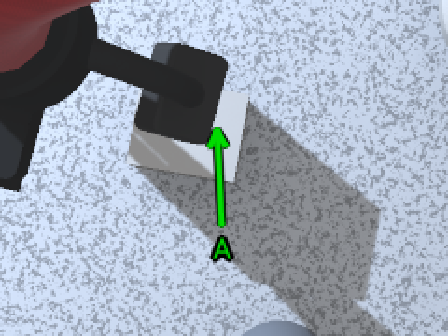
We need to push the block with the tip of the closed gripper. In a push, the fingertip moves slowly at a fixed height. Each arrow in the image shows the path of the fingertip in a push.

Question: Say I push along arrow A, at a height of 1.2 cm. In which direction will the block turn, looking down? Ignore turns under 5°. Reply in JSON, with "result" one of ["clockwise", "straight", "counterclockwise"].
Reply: {"result": "counterclockwise"}
